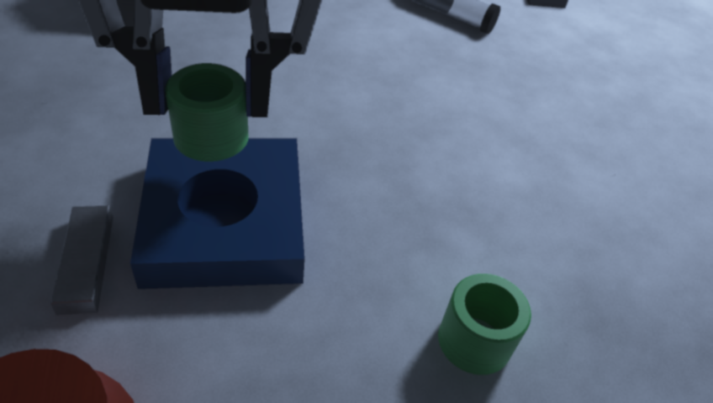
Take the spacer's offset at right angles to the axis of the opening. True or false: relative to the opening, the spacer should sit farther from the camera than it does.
False
